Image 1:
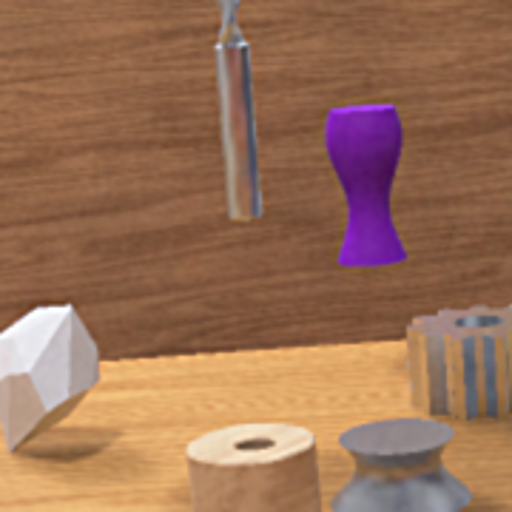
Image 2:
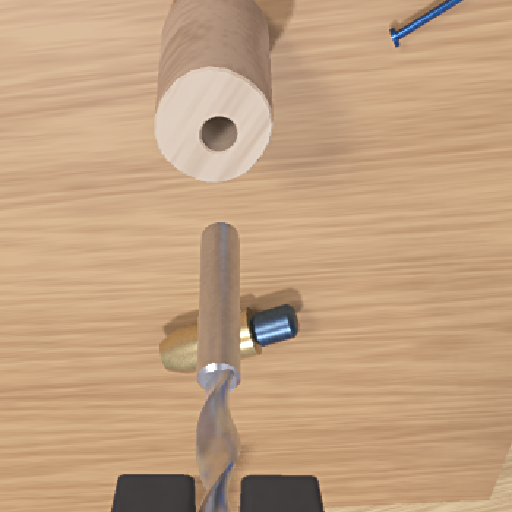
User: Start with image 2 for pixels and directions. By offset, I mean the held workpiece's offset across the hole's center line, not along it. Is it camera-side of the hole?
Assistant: Yes.

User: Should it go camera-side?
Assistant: No.
